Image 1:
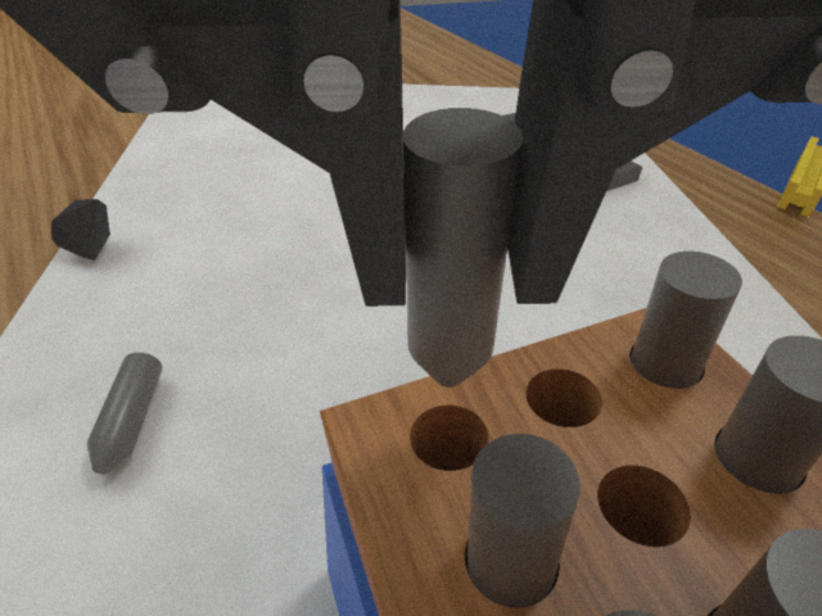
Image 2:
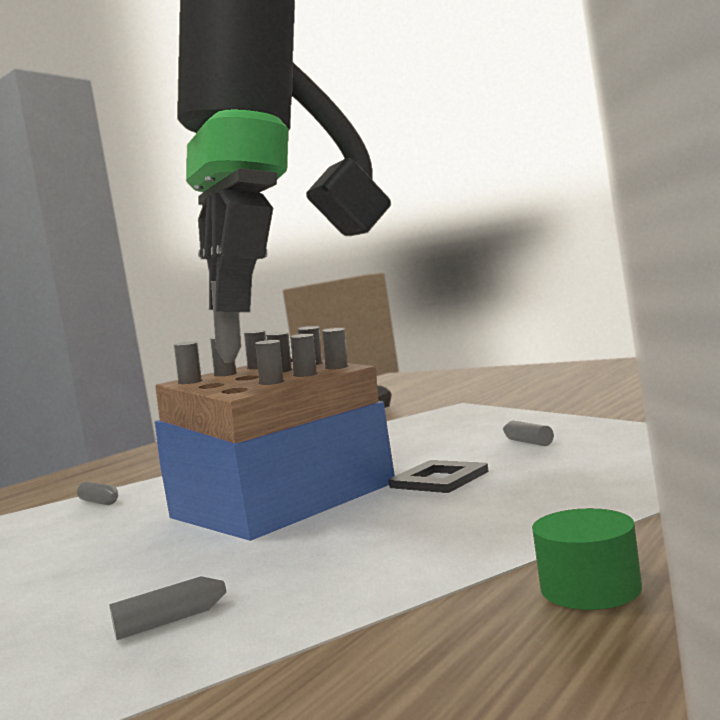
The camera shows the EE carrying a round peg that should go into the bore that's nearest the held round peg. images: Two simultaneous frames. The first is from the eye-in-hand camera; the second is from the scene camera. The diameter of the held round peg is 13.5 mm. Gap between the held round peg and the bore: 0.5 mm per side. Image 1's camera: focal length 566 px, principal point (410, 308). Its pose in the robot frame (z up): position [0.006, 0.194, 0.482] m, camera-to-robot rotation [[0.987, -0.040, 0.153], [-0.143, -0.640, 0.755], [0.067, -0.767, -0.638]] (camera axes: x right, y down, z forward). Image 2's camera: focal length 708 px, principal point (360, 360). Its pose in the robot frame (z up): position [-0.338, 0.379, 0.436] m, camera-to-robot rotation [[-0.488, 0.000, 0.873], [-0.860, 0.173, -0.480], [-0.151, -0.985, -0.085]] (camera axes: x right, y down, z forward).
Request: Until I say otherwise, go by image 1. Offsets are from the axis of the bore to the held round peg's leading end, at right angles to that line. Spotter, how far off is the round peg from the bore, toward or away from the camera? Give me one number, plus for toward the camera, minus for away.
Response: -1.2 mm
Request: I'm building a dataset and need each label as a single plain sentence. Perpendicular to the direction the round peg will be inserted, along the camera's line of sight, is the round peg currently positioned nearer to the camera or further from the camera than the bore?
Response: It is positioned further from the camera.
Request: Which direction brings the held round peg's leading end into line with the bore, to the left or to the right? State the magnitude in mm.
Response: right, 0.1 mm
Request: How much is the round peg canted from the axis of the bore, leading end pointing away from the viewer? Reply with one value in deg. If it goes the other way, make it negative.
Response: 2.6
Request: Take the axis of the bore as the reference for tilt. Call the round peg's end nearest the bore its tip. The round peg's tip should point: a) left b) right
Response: b
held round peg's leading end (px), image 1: (448, 375)
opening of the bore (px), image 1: (449, 436)
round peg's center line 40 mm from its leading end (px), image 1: (460, 162)
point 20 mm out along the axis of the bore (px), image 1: (449, 362)
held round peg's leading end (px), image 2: (229, 362)
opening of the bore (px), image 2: (234, 390)
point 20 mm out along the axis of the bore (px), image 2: (230, 354)
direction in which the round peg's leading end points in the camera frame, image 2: [0.04, 0.99, 0.13]
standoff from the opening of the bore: 15.7 mm
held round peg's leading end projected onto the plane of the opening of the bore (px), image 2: (232, 391)
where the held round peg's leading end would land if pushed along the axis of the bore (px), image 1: (448, 430)
